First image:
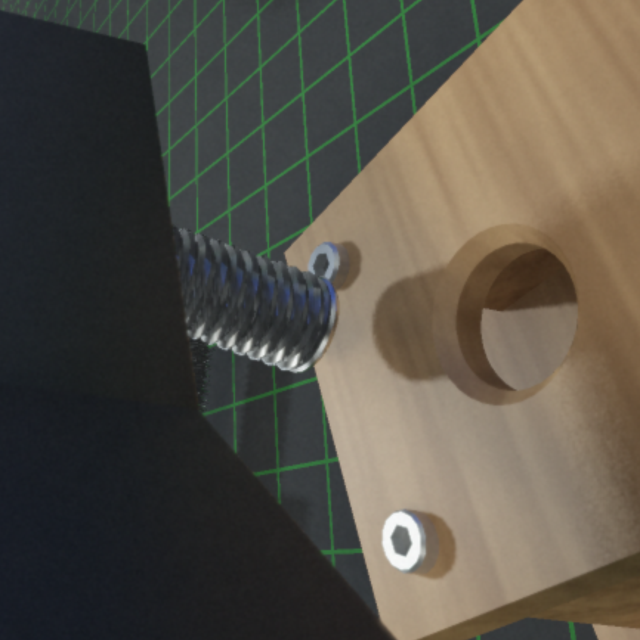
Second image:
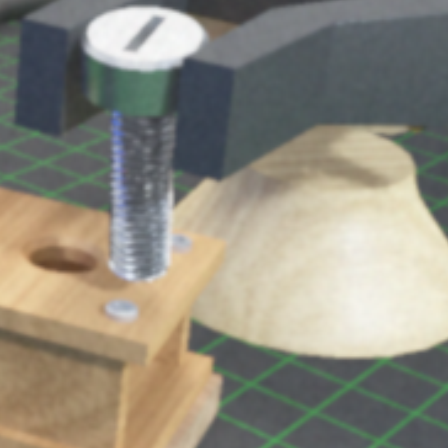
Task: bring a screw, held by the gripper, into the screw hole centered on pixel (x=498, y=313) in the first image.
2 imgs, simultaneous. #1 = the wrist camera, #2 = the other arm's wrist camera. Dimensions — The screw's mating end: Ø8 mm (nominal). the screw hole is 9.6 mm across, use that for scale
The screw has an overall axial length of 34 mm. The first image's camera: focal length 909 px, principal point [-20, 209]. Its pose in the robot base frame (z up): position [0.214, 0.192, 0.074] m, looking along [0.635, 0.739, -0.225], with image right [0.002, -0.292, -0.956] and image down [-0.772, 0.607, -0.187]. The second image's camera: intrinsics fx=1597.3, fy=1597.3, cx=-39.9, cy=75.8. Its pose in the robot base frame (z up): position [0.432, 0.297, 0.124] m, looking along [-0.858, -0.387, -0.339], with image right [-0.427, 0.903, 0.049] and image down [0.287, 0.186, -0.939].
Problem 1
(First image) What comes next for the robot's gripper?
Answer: Tilt the screw's back end 8° toward the bottom of the picture and 6° toward the viewer, pivoting on its tip. Move the screw 3.3 mm toward the top of the picture and 13.5 mm toward the viewer. Then guide it straight in.
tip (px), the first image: [311, 325]
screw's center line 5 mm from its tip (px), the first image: [252, 305]
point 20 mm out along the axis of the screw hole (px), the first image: [218, 258]
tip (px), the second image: [139, 265]
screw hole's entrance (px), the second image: [63, 254]
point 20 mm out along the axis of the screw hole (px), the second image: [74, 118]
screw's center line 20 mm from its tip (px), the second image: [142, 133]
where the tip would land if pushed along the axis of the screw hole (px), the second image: [136, 293]
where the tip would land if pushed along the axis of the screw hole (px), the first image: [356, 334]
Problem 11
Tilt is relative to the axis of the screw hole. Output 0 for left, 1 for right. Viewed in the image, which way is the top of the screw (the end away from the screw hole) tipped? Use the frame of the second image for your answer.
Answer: 0
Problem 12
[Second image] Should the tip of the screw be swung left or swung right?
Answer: It should be swung left.
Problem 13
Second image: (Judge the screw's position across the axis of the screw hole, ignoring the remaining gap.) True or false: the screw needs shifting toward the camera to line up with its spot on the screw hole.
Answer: False
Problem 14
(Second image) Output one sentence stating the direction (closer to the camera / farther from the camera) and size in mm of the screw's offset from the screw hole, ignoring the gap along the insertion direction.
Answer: The screw is 9.5 mm closer to the camera.
